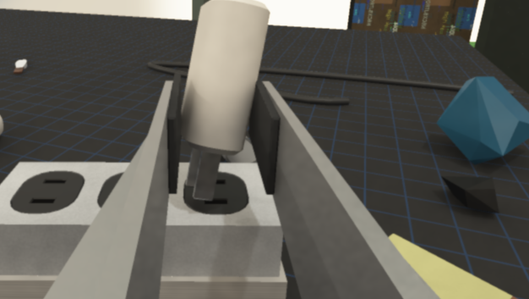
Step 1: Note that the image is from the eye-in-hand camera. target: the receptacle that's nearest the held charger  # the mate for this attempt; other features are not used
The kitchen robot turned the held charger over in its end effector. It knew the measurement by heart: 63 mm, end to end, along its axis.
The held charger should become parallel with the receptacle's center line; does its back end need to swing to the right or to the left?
Left

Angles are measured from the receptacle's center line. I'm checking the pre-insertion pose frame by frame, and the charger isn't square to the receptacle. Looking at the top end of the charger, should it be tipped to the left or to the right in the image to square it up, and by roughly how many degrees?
To the left, about 10°

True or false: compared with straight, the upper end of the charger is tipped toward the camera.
False

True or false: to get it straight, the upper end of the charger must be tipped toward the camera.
True

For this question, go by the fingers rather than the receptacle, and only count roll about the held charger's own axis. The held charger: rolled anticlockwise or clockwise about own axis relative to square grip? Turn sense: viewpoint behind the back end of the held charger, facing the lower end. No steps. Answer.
Anticlockwise

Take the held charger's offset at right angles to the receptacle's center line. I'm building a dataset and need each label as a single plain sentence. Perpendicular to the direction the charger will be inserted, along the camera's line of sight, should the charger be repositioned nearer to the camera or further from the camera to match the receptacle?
It should be repositioned further from the camera.

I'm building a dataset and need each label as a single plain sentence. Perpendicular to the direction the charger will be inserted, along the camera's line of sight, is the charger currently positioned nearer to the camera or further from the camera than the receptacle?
It is positioned nearer to the camera.

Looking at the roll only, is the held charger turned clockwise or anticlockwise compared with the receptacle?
Anticlockwise

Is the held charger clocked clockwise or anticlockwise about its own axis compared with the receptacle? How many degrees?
10° anticlockwise

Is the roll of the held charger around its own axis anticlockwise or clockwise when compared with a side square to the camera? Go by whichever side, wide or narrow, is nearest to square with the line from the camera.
Anticlockwise

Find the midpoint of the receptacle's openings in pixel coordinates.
[215, 191]

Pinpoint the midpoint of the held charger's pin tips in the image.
[198, 192]

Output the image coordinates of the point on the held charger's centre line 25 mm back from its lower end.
[212, 119]

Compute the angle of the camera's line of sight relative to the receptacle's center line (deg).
58

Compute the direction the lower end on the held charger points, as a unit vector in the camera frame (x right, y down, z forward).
[-0.19, 0.98, 0.06]

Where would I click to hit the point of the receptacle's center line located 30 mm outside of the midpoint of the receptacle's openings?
[217, 112]

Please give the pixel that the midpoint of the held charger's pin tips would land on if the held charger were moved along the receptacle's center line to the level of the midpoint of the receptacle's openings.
[198, 203]
